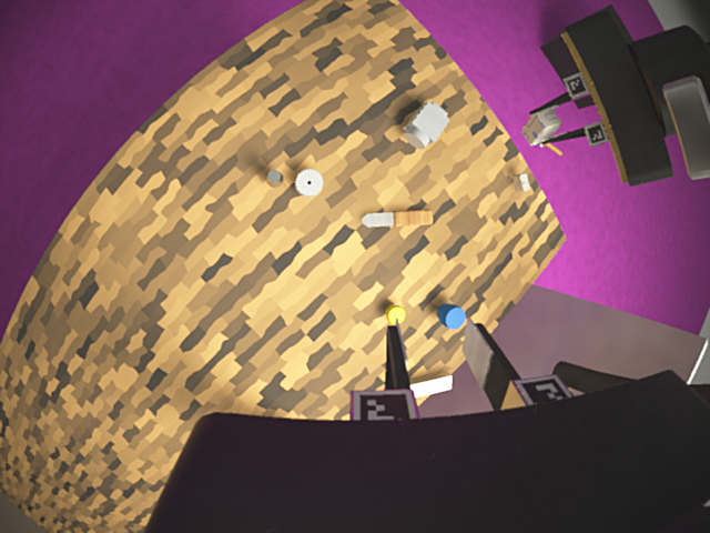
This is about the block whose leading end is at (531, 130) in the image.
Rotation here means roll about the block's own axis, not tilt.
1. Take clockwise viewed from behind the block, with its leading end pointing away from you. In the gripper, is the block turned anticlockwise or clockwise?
clockwise
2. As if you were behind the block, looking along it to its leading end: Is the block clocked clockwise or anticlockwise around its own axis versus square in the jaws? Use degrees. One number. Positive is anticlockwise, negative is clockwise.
-19
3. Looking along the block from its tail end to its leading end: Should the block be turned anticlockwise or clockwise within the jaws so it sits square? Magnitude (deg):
19 degrees anticlockwise
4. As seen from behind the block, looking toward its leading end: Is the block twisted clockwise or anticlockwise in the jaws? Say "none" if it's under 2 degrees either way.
clockwise
